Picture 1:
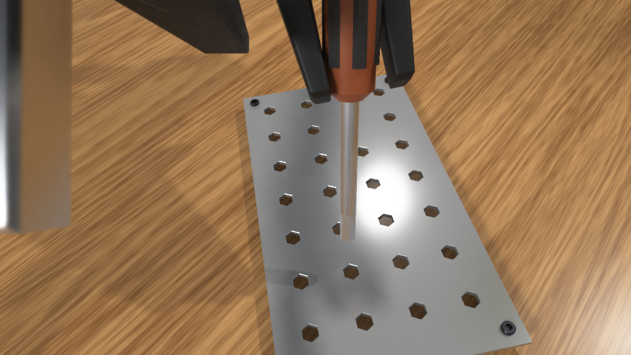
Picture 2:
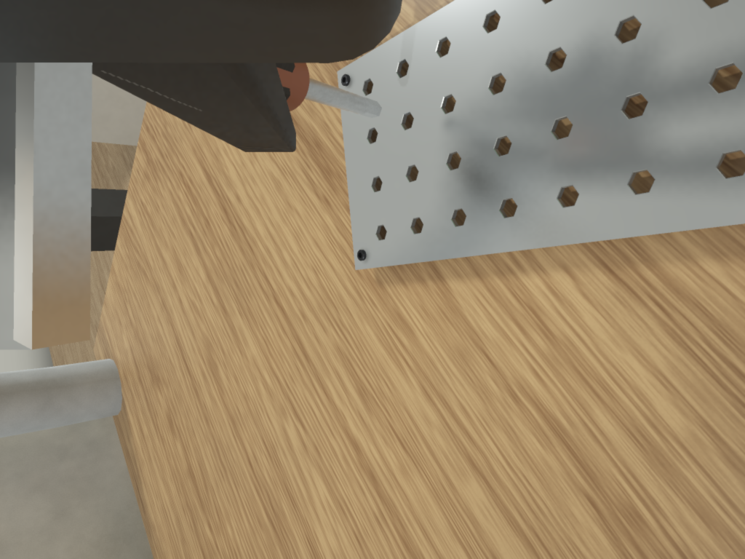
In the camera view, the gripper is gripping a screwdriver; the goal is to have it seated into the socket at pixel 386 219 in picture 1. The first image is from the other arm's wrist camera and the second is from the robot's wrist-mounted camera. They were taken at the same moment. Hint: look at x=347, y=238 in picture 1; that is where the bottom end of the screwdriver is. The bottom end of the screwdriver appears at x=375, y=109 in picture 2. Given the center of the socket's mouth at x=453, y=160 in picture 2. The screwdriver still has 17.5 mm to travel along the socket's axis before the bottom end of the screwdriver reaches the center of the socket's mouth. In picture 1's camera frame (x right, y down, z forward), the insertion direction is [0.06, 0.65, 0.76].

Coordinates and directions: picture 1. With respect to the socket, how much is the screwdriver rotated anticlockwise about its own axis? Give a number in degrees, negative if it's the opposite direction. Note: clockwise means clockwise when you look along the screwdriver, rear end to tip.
-2
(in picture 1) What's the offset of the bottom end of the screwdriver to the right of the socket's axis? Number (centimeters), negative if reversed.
-1.34
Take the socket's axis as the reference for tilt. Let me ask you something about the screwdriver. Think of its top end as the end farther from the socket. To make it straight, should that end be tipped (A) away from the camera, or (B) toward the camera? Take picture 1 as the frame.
B
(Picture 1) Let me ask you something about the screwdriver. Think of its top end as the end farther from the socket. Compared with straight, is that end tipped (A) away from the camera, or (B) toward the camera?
A
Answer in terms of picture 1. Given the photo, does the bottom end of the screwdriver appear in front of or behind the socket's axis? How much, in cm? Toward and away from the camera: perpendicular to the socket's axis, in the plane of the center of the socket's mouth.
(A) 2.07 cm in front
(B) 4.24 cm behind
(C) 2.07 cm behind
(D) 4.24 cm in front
A
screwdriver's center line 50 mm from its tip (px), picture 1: x=350, y=90
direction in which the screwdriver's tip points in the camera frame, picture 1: [0.02, 0.90, 0.44]
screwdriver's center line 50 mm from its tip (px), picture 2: x=285, y=81
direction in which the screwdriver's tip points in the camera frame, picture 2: [0.43, -0.16, 0.89]
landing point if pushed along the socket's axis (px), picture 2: x=413, y=117
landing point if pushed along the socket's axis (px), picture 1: x=348, y=264
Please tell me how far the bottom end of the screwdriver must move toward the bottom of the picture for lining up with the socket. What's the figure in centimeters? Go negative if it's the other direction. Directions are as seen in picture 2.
+1.18
